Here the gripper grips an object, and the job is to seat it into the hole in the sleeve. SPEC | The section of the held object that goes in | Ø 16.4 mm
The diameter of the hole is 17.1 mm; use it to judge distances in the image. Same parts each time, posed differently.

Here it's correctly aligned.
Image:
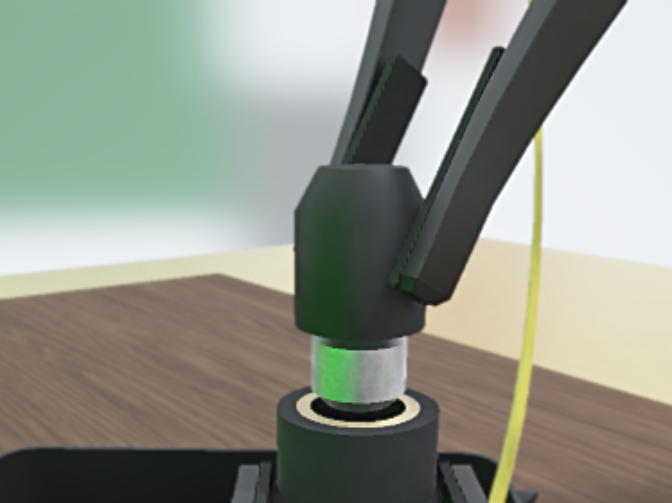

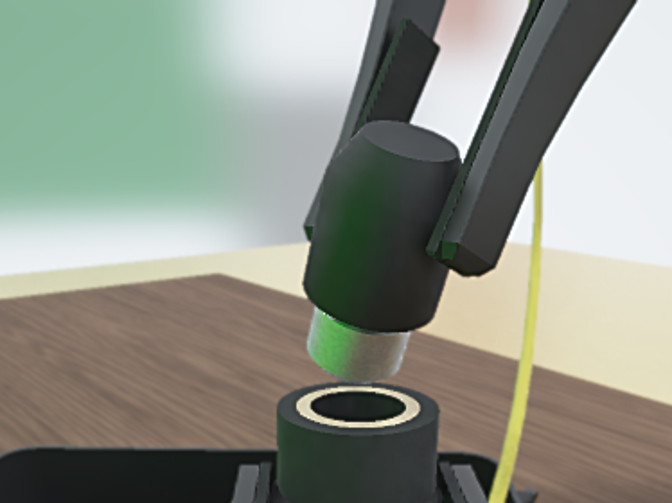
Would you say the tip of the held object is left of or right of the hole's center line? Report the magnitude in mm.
1 mm left

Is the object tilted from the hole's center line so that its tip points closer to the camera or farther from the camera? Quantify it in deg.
17° farther

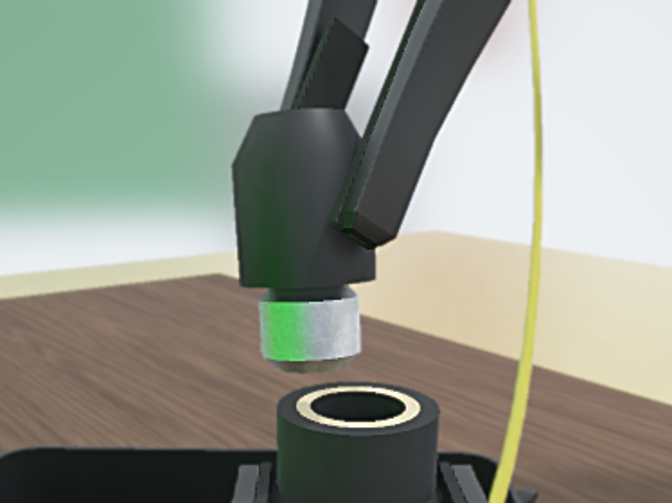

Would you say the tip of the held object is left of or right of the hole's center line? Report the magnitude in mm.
8 mm left

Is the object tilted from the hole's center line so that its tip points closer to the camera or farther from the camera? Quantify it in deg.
7° closer
